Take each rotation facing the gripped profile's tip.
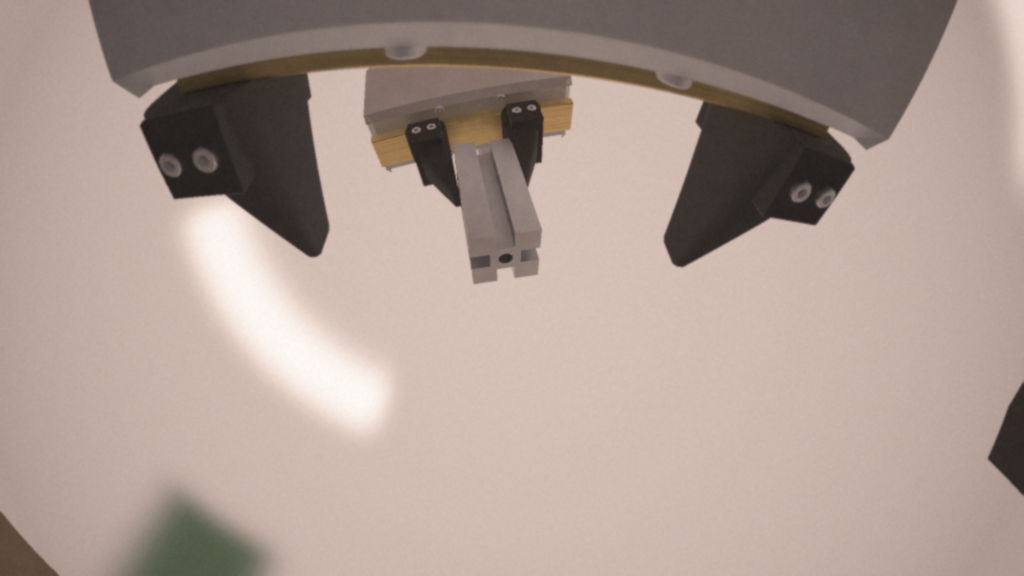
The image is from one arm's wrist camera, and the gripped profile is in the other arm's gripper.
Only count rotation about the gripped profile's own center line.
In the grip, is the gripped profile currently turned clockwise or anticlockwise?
Clockwise
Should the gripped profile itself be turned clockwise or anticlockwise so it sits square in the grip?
Anticlockwise
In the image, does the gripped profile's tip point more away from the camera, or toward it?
Toward
